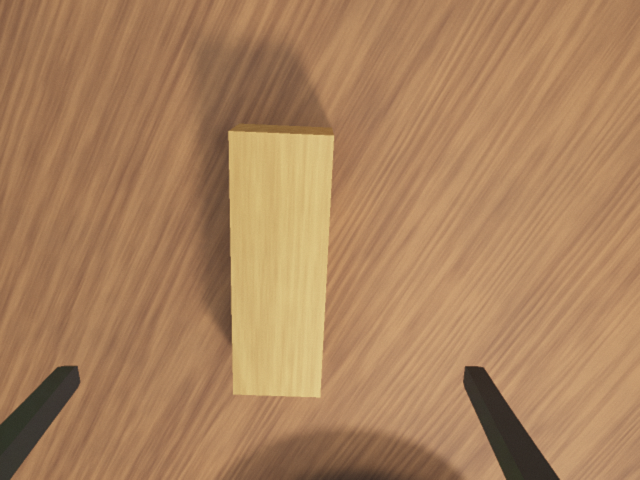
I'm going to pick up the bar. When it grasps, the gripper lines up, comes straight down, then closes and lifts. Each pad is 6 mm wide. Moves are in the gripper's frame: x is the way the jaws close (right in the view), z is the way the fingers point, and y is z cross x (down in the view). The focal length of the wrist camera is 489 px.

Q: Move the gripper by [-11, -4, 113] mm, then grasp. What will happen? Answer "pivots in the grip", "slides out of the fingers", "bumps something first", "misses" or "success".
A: success
